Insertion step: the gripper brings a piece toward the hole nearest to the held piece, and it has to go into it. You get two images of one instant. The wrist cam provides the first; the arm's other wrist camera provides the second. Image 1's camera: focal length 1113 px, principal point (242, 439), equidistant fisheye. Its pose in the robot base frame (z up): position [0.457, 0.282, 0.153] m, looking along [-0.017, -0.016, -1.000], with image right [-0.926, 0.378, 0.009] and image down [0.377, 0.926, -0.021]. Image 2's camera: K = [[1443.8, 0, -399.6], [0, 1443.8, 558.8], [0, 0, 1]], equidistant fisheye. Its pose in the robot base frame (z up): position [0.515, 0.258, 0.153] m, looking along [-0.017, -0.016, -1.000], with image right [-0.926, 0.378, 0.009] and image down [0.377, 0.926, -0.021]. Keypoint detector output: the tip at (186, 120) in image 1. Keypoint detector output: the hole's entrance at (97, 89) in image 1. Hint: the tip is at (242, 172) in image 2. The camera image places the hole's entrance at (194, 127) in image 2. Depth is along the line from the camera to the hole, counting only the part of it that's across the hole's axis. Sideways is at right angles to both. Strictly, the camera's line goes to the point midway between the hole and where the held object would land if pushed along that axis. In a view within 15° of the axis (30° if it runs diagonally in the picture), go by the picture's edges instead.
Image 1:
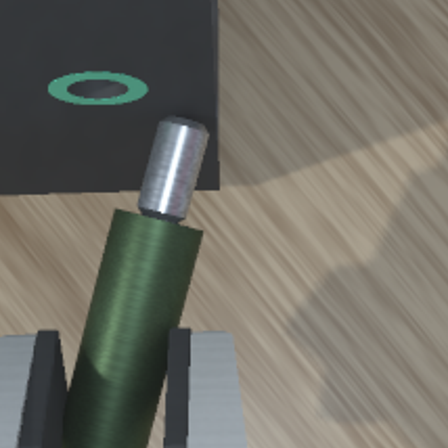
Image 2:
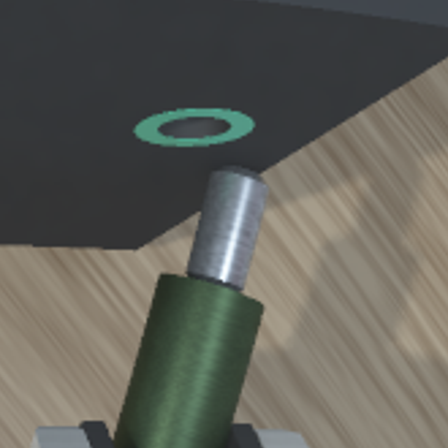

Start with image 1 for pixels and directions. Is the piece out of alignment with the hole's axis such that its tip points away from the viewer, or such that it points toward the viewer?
Toward

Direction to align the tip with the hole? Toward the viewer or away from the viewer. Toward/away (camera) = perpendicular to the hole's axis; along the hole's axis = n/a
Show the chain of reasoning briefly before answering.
Image 1: tip at (186, 120), hole at (97, 89)
Image 2: tip at (242, 172), hole at (194, 127)
Let g be the gap along the axis, d the offset away from image 1's camera, and s the offset to the right in image 1
s ≈ 9.1 mm
In image 1 it looks 3.3 mm out along the axis: 0.94 g + 0.33 d - 0.01 s = 3.3
In image 2 it looks 4.0 mm across the axis (right is positive): -0.5 d + 0.87 s = 4.0
Solving: g = 0.9 mm, d = 7.8 mm
=> Toward

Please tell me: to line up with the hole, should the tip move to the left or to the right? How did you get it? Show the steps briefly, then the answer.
Tip at (186, 120), hole at (97, 89)
Gap along the axis ≈ 0.8 mm
Pushed straight in, it lands at (186, 113)
Its miss has a component of 88.6 px to the right
Scale that way ≈ 9.72 px/mm
Offset = 88.6 / 9.72 = 9.1 mm
=> Left

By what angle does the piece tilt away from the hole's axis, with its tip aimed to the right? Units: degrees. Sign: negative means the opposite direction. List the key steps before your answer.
Tip at (186, 120)
30 mm back along its center line: (115, 389)
If it were straight, that would be at (187, 401)
The difference has a component of 71.6 px to the left
At about 9.45 px/mm, that's 71.6 / 9.45 = 7.6 mm
Its rear end leans asin(7.6 / 30) = 15° that way, so its tip points to the right
=> 15
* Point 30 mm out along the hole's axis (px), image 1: (95, 389)
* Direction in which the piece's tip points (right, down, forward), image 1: [0.26, -0.95, -0.18]
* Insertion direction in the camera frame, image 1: [-0.01, -1.00, 0.02]
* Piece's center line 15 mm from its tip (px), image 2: (200, 333)
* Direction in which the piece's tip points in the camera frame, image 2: [0.26, -0.95, -0.18]
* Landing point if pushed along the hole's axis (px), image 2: (241, 163)
